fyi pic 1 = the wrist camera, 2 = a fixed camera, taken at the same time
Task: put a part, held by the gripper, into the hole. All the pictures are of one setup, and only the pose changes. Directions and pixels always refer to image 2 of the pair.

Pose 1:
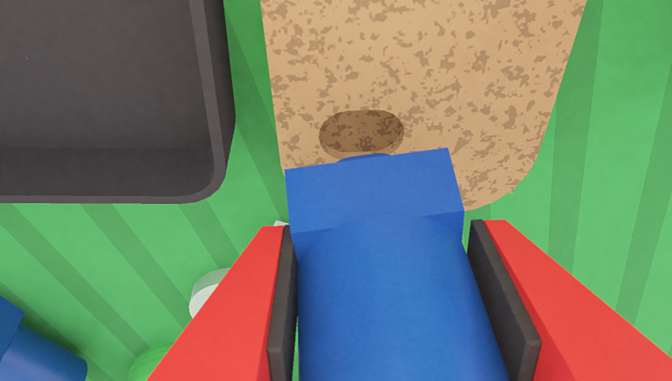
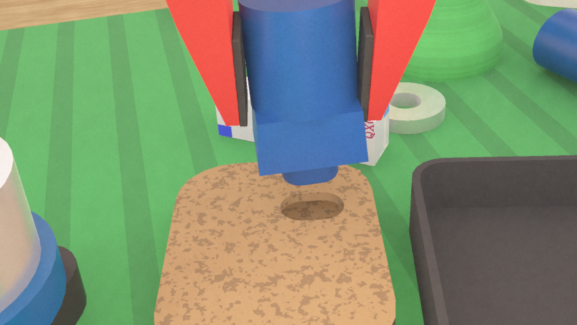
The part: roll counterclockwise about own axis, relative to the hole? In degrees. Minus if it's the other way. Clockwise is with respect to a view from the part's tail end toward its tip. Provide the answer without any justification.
5

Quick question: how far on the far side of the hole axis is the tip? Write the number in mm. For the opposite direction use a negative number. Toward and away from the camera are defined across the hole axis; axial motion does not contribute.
4

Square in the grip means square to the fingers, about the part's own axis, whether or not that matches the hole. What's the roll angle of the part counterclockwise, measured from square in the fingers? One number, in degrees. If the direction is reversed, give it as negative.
5

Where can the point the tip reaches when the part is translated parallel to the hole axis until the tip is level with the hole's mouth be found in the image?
[311, 199]

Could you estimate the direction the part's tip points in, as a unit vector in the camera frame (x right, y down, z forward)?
[0.08, 0.83, 0.55]

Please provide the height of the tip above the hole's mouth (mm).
10 mm

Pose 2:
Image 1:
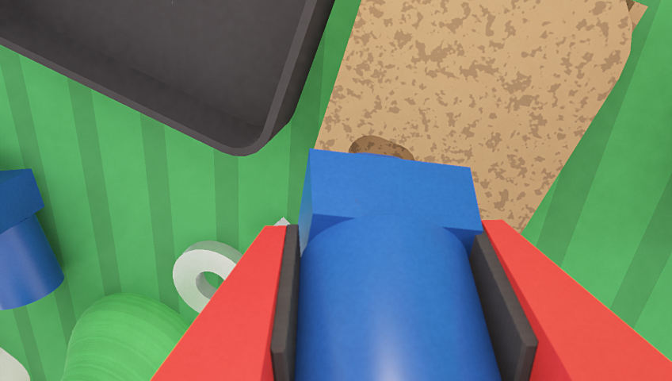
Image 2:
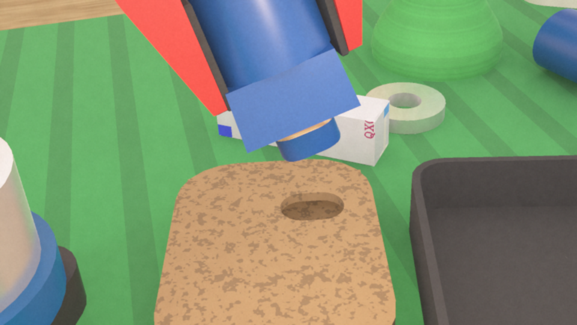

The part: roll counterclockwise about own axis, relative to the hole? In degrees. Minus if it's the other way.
7

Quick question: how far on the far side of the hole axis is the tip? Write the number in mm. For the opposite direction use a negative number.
-10

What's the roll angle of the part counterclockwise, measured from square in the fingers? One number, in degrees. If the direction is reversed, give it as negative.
-10

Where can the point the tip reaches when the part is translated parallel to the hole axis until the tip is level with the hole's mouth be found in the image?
[315, 225]

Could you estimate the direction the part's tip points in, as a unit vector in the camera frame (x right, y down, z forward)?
[0.37, 0.85, 0.36]

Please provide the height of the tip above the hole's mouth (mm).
28 mm

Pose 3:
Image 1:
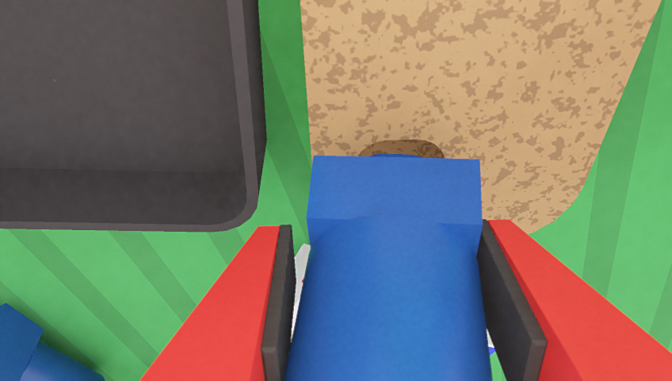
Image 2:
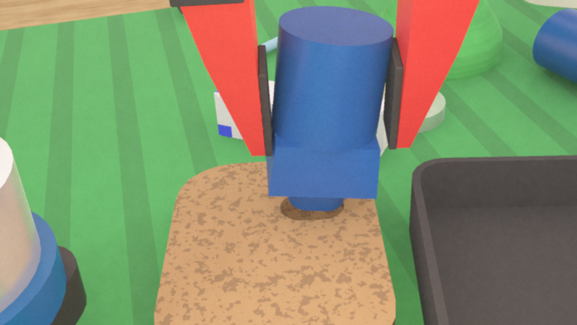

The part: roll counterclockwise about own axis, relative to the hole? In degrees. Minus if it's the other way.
2

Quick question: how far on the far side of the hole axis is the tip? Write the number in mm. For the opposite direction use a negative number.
1

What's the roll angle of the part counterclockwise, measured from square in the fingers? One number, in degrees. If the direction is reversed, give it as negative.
2

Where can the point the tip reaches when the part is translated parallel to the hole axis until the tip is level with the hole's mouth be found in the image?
[315, 203]

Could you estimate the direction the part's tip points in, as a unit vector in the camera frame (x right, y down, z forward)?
[-0.08, 0.84, 0.54]

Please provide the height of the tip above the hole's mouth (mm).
1 mm

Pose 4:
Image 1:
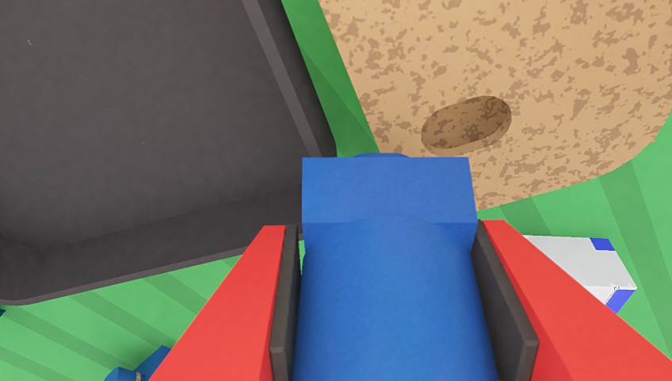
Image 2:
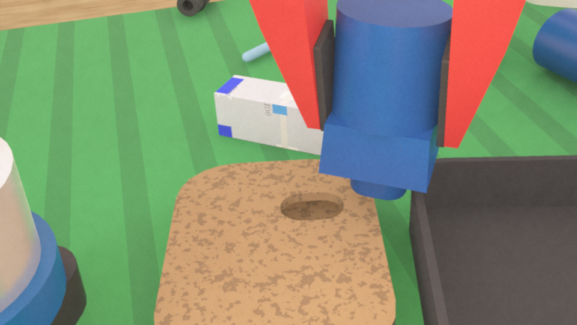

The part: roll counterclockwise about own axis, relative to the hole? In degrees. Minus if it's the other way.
-20

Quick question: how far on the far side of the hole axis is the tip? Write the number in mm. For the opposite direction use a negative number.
3

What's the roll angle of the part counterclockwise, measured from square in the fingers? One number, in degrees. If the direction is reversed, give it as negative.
0

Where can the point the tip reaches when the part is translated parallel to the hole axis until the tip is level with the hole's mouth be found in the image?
[377, 200]

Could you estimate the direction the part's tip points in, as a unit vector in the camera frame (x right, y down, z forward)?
[-0.01, 0.84, 0.54]

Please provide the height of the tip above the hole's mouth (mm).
5 mm

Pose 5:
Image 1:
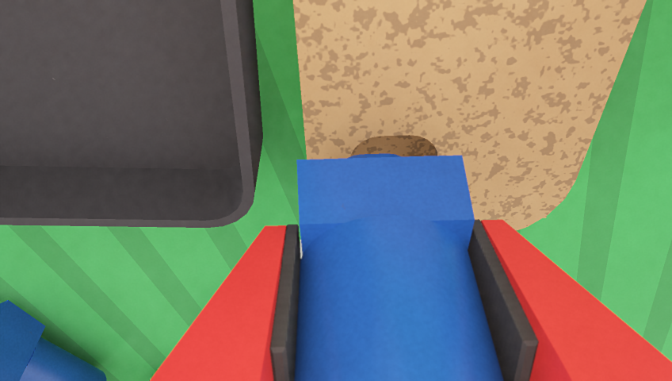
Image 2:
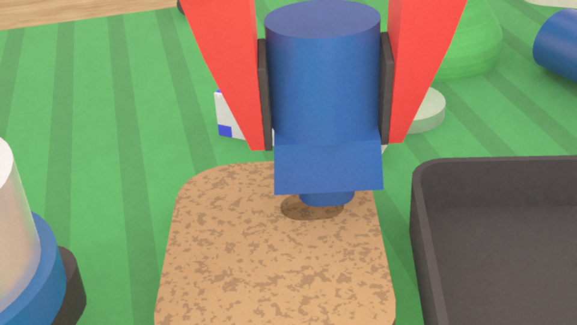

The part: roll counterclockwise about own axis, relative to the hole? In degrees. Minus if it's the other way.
0

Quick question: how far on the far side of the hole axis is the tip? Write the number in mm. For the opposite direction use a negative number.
1

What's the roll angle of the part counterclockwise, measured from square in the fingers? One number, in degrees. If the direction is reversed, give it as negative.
0

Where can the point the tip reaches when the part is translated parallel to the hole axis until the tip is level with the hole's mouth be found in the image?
[326, 203]

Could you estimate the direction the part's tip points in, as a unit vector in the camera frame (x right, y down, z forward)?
[0.05, 0.84, 0.54]

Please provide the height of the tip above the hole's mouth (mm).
3 mm
